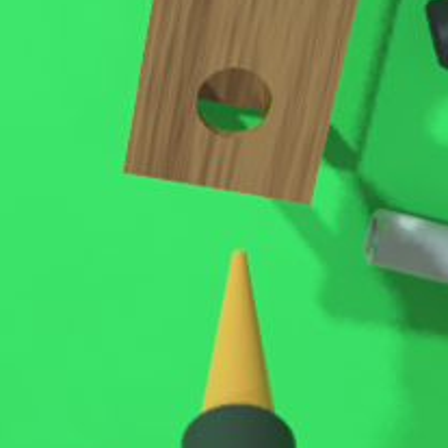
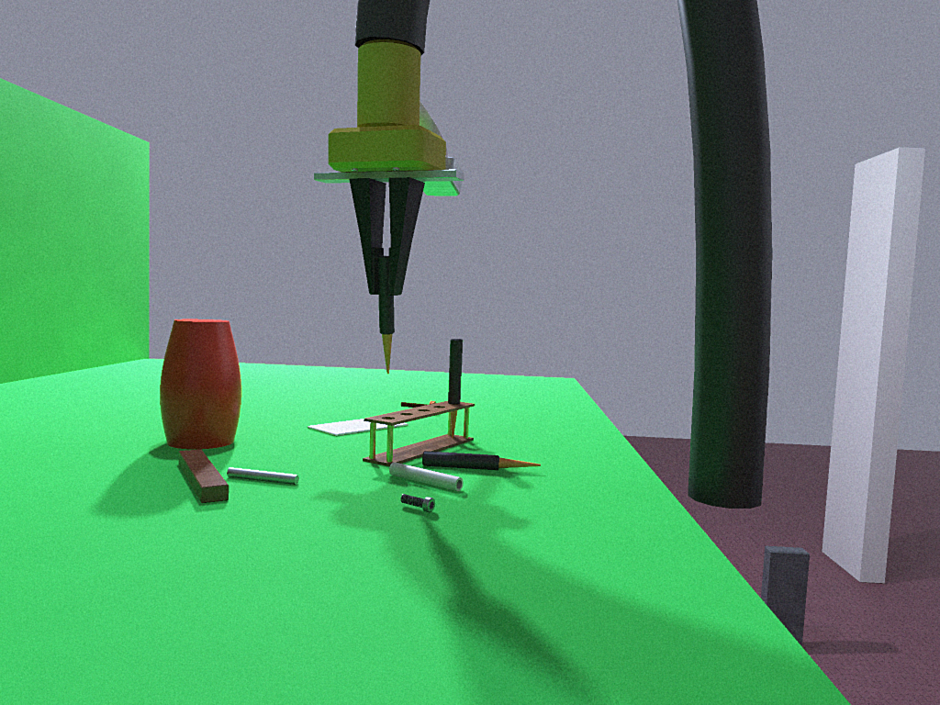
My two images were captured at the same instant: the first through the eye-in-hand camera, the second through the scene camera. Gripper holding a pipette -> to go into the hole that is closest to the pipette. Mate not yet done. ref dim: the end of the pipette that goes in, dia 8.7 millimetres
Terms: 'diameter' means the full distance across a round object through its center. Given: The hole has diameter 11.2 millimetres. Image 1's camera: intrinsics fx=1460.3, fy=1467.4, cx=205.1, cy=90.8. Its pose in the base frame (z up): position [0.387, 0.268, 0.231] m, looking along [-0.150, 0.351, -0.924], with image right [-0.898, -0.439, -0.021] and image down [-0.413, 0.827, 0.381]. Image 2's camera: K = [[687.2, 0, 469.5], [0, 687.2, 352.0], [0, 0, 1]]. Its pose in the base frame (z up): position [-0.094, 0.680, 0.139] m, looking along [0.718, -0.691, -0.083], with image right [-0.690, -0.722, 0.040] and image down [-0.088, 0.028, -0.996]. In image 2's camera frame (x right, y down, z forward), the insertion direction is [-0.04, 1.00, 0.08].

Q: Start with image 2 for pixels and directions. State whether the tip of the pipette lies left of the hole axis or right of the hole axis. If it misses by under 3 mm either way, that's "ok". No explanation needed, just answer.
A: ok

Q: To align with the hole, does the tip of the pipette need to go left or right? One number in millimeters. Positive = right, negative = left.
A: +1.4

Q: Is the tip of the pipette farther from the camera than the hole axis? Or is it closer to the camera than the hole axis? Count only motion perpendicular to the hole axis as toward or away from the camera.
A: Closer

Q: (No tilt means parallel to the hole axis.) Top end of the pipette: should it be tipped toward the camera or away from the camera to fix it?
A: away

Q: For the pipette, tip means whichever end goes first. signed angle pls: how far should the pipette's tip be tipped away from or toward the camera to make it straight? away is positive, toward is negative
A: -5.6°

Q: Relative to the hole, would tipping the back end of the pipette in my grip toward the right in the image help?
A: Yes

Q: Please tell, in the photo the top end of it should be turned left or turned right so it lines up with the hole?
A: right
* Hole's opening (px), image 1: (234, 103)
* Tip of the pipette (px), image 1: (239, 256)
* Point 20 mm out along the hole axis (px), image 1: (233, 162)
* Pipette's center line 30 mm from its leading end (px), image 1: (238, 421)
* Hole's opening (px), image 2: (388, 418)
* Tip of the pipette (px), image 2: (388, 373)
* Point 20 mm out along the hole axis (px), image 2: (389, 393)
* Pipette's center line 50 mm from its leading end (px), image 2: (386, 312)
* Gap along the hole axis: 36.9 mm
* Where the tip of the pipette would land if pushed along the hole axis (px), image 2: (386, 419)
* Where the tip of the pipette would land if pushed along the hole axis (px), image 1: (239, 133)

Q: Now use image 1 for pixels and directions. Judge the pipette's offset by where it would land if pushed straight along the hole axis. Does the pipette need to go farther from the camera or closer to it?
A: Closer to the camera, by 4.8 mm.
